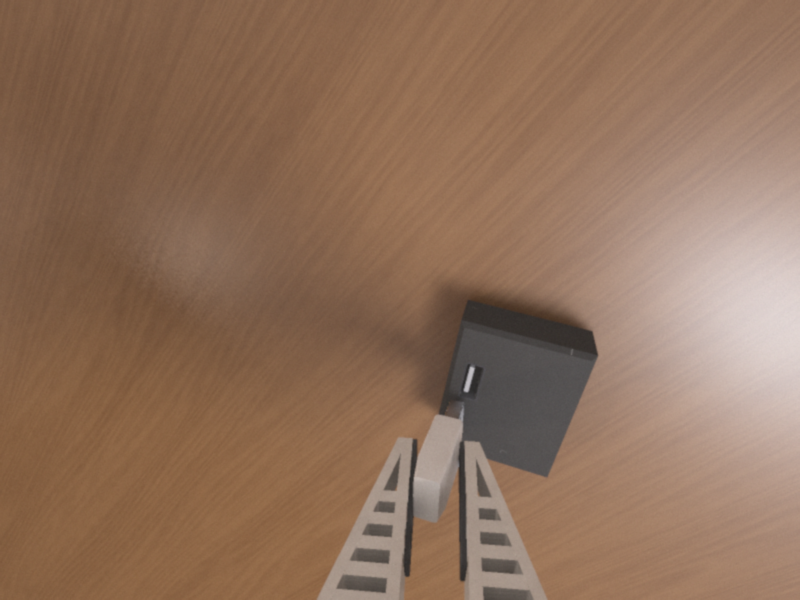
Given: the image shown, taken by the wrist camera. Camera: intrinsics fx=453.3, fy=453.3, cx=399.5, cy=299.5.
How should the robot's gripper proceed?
Swing the grasped workpiece's tail end 4° right, pivoting on its leading end. Twist it 8° clockwise, as seen from its tail end. Shift the grasped workpiece 2.3 mm right and 13.4 mm towards the camera. Then slide it straight in.

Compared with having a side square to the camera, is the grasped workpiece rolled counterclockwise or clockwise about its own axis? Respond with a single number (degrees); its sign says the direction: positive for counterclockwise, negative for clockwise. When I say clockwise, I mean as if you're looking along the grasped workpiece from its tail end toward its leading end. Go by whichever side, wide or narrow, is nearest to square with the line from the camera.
12
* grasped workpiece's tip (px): (456, 415)
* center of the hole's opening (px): (471, 382)
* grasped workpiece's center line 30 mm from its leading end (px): (431, 483)
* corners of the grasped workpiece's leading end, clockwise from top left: (450, 399), (464, 402), (461, 431), (448, 427)
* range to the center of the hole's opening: 14.7 cm
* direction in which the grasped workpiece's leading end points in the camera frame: [0.33, -0.40, 0.85]
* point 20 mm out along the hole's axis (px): (462, 422)
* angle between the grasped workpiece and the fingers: 20°
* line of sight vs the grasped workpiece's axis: 40°
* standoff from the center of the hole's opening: 1.2 mm
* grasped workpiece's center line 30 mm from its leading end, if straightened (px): (439, 485)
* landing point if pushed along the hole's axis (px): (457, 412)
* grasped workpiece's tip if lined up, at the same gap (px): (471, 384)
